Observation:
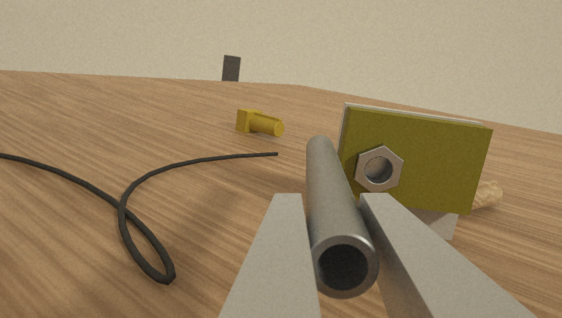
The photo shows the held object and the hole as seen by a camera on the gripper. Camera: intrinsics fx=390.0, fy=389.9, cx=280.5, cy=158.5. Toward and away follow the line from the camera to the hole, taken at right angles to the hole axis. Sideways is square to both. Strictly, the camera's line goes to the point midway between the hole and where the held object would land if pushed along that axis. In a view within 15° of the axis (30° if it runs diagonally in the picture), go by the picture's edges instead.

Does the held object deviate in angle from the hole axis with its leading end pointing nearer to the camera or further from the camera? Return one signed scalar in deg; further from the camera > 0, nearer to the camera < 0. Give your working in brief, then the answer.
Leading end at (319, 148)
50 mm back along its center line: (324, 172)
If it were straight, that would be at (328, 178)
The difference has a component of 7.3 px nearer to the camera
At about 2.57 px/mm, that's 7.3 / 2.57 = 2.8 mm
Its tail end leans asin(2.8 / 50) = 3° that way, so its leading end points further from the camera
Answer: 3
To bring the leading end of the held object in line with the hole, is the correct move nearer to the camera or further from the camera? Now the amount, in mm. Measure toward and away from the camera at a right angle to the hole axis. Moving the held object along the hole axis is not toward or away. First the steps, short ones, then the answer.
Leading end at (319, 148), hole at (379, 170)
Gap along the axis ≈ 0.5 mm
Pushed straight in, it lands at (319, 148)
Its miss has a component of 47.5 px nearer to the camera
Scale that way ≈ 1.92 px/mm
Offset = 47.5 / 1.92 = 24.7 mm
Answer: further, 24.7 mm
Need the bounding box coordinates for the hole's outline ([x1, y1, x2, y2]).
[365, 157, 393, 183]
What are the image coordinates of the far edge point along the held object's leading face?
(326, 160)
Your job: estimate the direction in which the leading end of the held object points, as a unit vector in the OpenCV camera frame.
[0.06, -0.21, 0.98]
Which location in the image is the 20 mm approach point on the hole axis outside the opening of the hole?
(388, 182)
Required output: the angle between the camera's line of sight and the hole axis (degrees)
20°
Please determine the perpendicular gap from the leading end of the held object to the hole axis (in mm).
32.1 mm
